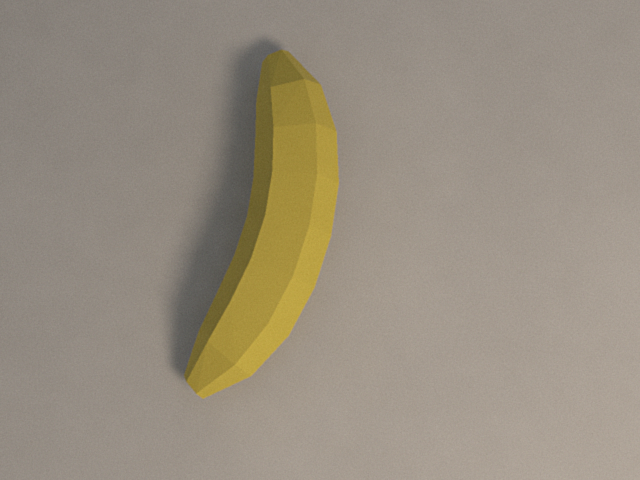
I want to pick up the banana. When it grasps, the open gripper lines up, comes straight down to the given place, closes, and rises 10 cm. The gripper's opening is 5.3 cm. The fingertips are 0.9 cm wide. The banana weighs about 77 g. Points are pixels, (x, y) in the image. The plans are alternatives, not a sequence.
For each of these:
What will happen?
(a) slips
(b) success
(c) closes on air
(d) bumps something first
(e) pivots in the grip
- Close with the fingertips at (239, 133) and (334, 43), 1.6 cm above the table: a
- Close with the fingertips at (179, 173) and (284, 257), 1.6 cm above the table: d
